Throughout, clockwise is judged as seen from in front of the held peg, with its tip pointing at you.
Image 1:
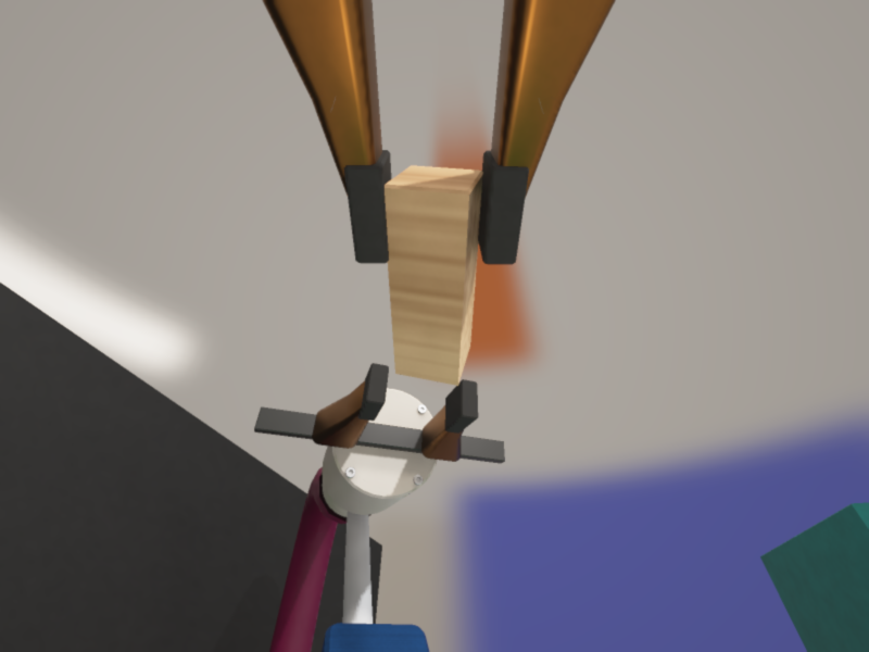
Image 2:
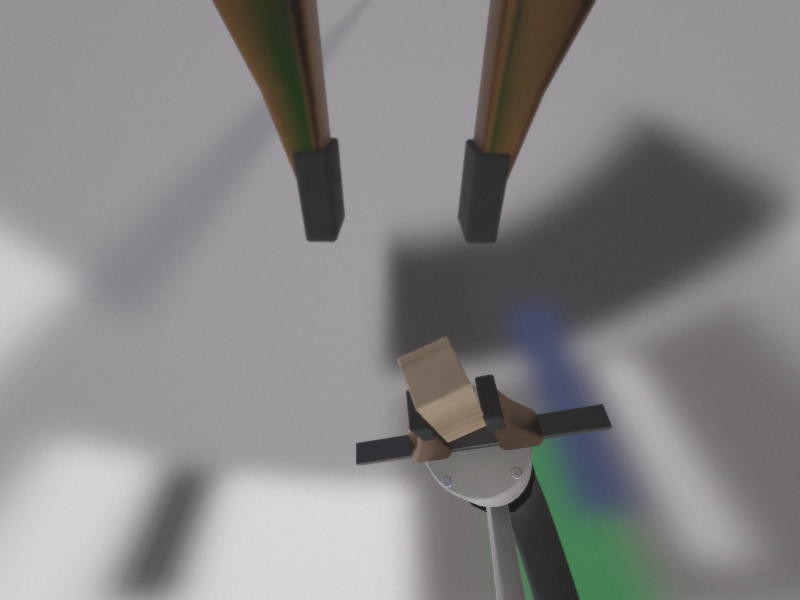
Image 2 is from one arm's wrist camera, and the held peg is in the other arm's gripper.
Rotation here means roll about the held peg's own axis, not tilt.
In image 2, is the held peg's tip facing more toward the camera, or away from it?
toward

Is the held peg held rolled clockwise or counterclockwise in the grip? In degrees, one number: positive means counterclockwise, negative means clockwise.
15

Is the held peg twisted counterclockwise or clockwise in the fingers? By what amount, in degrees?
15° counterclockwise

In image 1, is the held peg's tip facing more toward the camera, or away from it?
away
